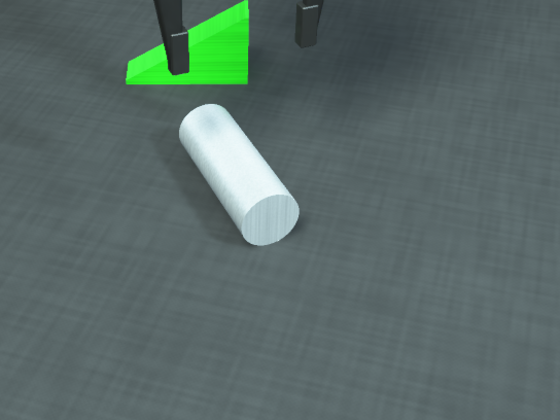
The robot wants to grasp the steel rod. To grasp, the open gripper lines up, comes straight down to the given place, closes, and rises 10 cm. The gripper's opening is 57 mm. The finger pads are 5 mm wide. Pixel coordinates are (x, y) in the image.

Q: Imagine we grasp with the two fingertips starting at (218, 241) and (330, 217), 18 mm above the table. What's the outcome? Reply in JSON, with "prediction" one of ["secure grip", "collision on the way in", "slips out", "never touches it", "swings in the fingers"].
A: {"prediction": "never touches it"}
